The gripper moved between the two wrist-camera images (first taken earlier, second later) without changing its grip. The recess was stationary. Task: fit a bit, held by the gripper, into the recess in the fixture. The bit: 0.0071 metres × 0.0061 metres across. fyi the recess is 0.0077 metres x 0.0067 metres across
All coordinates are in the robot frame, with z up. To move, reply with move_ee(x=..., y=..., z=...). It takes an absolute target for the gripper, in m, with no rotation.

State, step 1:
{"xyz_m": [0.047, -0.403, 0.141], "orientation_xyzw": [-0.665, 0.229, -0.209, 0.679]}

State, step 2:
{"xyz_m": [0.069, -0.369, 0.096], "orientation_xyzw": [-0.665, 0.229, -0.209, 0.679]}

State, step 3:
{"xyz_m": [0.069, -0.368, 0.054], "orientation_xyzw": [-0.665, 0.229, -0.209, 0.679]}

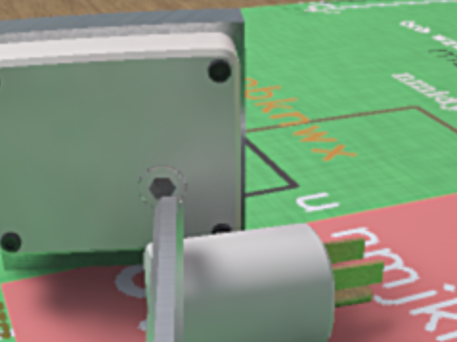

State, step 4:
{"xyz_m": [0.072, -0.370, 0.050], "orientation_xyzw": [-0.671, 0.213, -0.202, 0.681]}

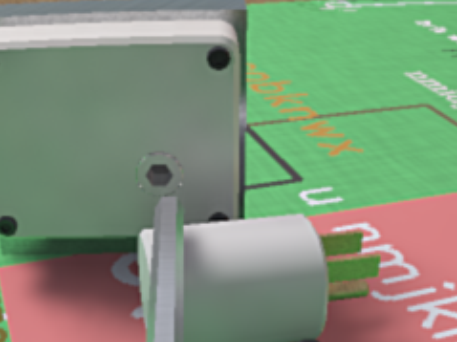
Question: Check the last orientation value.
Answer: [-0.671, 0.213, -0.202, 0.681]
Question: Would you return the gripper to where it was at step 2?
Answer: move_ee(x=0.069, y=-0.369, z=0.096)
